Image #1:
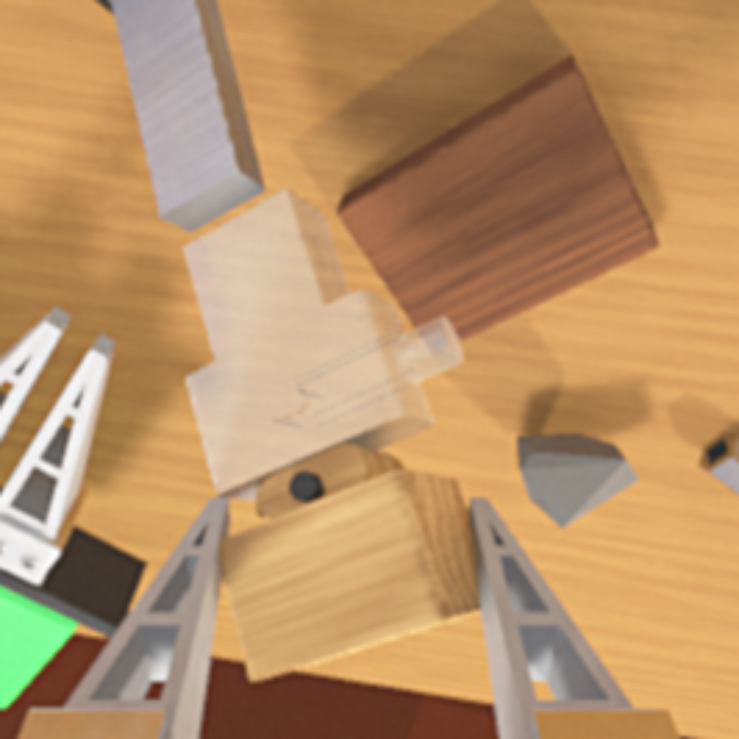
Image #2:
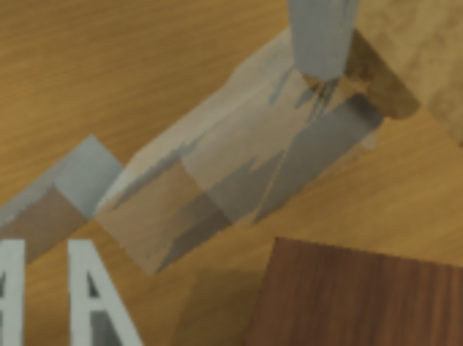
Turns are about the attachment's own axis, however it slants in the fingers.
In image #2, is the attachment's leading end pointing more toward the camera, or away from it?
Away
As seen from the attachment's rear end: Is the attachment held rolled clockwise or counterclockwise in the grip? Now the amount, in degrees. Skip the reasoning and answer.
27° counterclockwise
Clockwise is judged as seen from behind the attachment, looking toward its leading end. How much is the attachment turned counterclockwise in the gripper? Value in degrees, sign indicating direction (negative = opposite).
+27
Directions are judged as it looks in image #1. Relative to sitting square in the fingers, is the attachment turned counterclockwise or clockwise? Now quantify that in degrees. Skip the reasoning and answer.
27° counterclockwise
